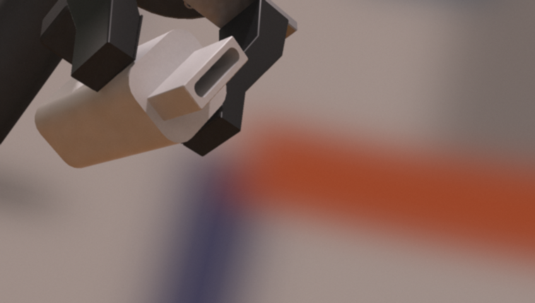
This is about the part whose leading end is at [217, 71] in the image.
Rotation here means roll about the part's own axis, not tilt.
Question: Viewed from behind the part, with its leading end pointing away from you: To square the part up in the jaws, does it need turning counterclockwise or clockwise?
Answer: Clockwise

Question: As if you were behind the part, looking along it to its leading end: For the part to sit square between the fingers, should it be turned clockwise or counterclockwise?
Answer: Clockwise

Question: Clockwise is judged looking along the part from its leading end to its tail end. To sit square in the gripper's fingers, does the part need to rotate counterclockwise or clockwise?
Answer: Counterclockwise

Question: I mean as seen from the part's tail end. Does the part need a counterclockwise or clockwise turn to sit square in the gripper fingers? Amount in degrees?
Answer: Clockwise, 22°
